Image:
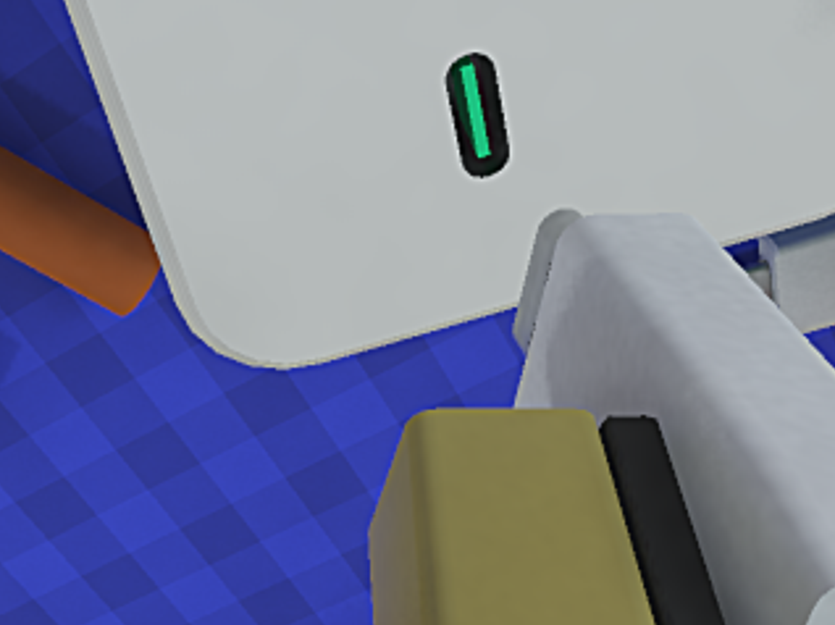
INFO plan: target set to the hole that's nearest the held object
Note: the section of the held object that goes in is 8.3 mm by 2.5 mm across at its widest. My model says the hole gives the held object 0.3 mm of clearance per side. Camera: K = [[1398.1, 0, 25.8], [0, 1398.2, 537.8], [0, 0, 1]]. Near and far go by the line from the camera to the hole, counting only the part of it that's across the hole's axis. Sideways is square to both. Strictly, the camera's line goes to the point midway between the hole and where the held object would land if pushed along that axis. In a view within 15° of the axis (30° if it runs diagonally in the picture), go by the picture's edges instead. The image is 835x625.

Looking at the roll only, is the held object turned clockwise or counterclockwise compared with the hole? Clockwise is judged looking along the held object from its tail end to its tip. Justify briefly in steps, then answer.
Across its tip, its midline runs from [523, 277] to [568, 276]
Matched to the hole, that would run from [523, 285] to [569, 269]
So it's rolled about 21° clockwise
Answer: clockwise
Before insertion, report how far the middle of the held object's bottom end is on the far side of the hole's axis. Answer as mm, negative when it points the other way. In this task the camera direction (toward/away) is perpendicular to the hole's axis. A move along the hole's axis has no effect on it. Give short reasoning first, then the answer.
Tip at [546, 277], hole at [478, 117]
Gap along the axis ≈ 20.8 mm
Pushed straight in, it lands at [469, 114]
Its miss has a component of 6.7 px closer to the camera
Scale that way ≈ 13.61 px/mm
Offset = 6.7 / 13.61 = 0.5 mm
Answer: -0.5
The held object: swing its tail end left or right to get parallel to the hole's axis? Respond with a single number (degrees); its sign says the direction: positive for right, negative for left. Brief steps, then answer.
Tip at [546, 277]
20 mm back along its center line: [699, 501]
If it were straight, that would be at [657, 512]
The difference has a component of 43.0 px right
At about 25.24 px/mm, that's 43.0 / 25.24 = 1.7 mm
Its tail end leans asin(1.7 / 20) = 5° that way, so its tip points left
Answer: -5
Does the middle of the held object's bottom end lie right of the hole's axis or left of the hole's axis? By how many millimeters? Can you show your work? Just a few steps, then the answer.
Tip at [546, 277], hole at [478, 117]
Gap along the axis ≈ 20.8 mm
Pushed straight in, it lands at [469, 114]
Its miss has a component of 7.1 px left
Scale that way ≈ 16.57 px/mm
Offset = 7.1 / 16.57 = 0.4 mm
Answer: left, 0.4 mm
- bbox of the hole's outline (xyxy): [445, 52, 509, 177]
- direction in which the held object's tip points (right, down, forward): [-0.04, -0.63, 0.78]
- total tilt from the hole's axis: 5°
